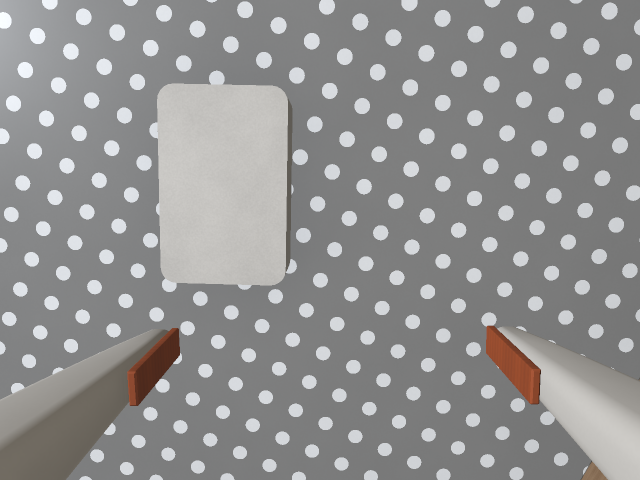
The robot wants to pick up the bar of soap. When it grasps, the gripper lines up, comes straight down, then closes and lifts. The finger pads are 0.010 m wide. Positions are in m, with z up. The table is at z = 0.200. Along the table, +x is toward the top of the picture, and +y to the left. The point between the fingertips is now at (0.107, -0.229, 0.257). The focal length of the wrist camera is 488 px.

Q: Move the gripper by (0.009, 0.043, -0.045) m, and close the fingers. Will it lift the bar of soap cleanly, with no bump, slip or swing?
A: No
